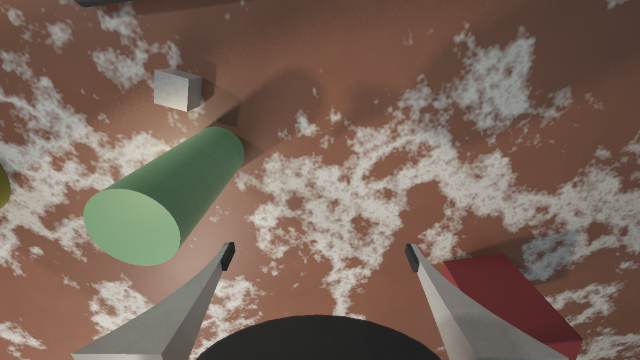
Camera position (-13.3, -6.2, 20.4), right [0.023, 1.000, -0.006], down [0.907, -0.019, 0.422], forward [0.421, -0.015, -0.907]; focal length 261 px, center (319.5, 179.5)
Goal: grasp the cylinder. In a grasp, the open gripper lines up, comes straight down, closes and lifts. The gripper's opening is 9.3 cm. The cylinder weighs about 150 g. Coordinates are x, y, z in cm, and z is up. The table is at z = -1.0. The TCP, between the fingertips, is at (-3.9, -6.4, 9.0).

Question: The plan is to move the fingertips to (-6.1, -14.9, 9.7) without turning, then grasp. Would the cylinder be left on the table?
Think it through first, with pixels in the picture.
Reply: Open fingertips: (52, 222) and (241, 224)
Their height above the table: 10.7 cm
Way in: clear.
The fingers overlap it by 0.7 cm from their tips.
Width at the pads: 4.3 cm
Once gripped, the pads press on it head-on.
Weight: about 150 g
Center of mass: (188, 179), 0.2 cm horizontally from the middle of where it's gripped
The pads can hold that.
Answer: No

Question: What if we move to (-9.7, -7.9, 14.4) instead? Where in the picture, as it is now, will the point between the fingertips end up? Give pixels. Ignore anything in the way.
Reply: (259, 207)

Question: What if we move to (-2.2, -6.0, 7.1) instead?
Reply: (327, 248)
